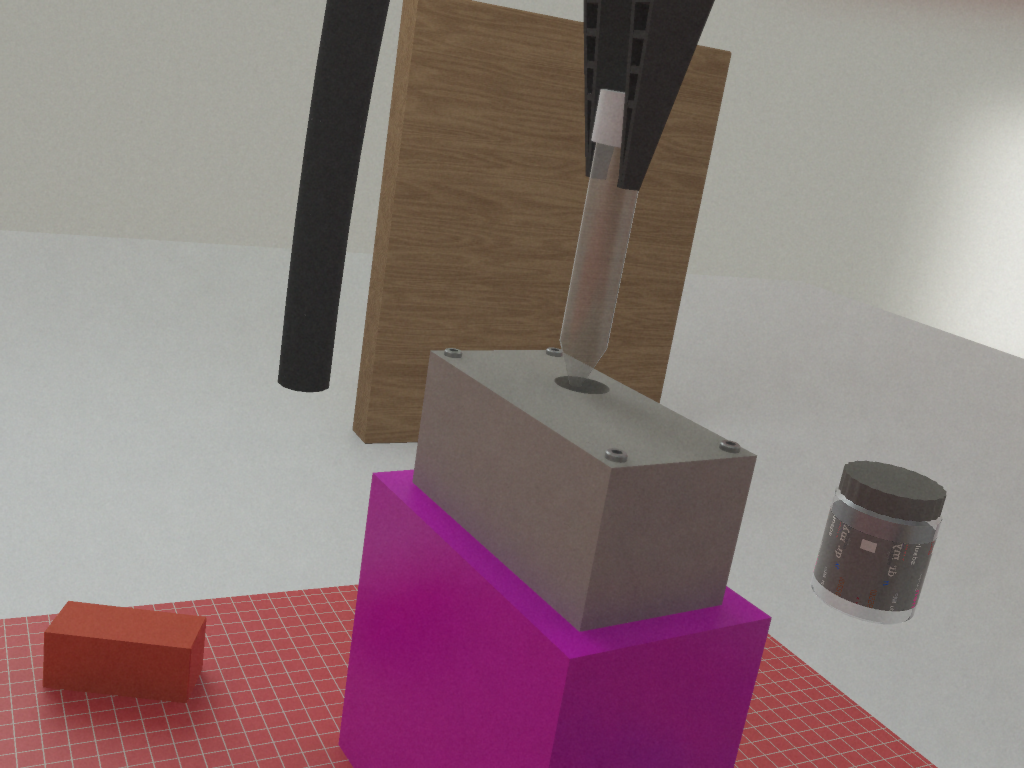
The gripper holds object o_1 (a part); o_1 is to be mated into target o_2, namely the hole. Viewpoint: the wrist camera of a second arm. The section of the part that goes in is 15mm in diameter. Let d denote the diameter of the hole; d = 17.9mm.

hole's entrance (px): [582, 384]
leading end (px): [575, 384]
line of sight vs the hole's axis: 74 deg
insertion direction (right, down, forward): [-0.15, 0.95, 0.28]
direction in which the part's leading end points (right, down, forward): [-0.16, 0.94, 0.30]
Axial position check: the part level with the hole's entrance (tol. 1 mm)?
yes
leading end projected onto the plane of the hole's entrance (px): [575, 385]
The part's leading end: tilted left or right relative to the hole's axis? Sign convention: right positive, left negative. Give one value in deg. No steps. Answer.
-1
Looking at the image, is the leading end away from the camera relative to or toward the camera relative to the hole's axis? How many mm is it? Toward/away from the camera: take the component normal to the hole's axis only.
toward, 2 mm
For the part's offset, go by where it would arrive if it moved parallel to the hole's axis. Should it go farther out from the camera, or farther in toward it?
Farther out from the camera, 2 mm.
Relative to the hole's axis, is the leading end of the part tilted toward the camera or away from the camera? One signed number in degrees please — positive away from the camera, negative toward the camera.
+1
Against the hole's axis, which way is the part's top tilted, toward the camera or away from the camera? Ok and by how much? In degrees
toward, 1 deg
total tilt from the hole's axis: 1 deg
